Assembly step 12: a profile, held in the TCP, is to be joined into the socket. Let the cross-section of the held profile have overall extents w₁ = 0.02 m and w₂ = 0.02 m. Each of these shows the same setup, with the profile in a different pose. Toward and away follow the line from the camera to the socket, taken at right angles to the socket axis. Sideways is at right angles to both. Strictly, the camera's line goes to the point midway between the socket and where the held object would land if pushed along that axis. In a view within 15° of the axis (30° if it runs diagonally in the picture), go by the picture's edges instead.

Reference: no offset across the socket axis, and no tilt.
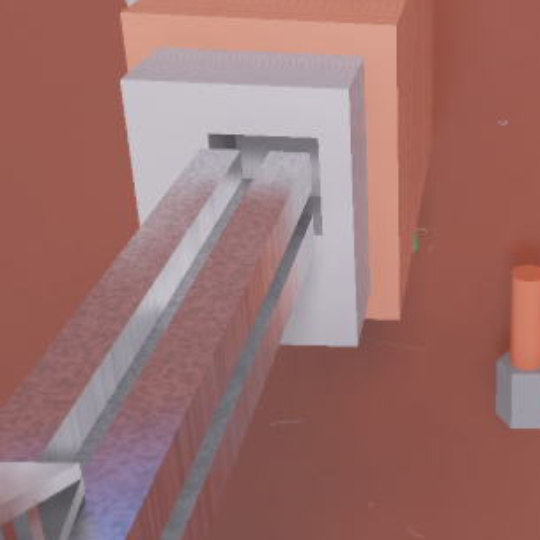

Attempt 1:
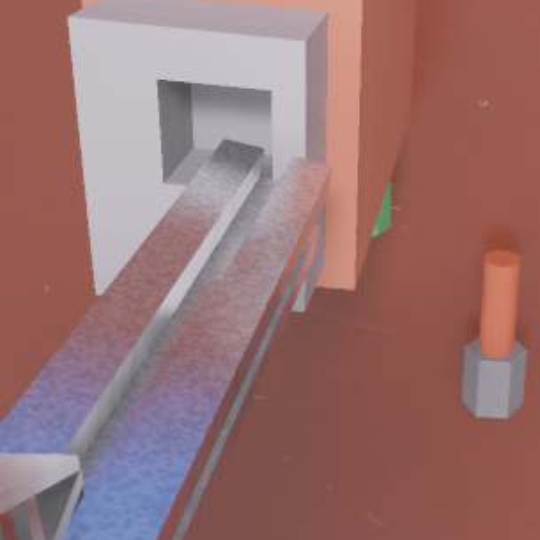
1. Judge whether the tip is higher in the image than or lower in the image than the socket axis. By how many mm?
lower, 10.8 mm
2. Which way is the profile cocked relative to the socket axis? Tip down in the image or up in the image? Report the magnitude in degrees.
0.0°
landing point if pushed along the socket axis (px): [275, 190]
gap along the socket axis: 4.7 mm

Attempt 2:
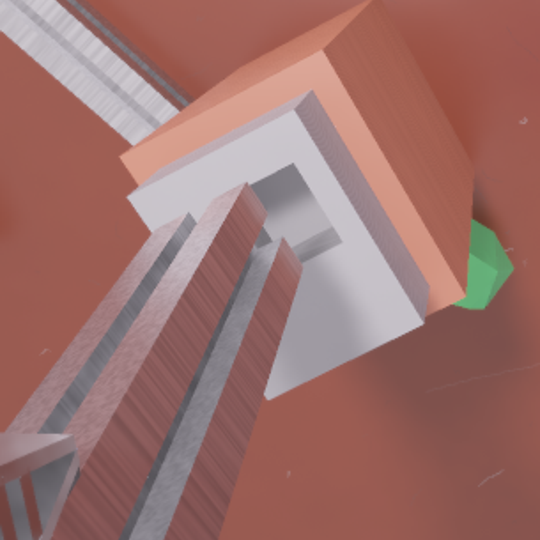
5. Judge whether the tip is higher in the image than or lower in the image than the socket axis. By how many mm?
higher, 4.6 mm
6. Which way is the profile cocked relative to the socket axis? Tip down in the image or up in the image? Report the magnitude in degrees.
up, 1.3°
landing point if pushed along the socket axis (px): [262, 204]
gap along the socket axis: 28.8 mm

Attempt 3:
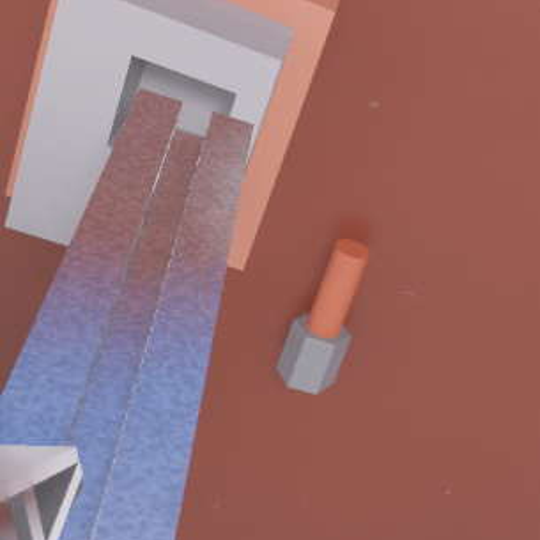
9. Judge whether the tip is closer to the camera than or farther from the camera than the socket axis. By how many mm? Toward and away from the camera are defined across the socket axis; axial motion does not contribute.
closer, 6.2 mm
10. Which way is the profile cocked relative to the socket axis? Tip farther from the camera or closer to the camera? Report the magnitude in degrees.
closer, 0.1°
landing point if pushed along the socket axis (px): [208, 109]
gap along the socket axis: 23.3 mm
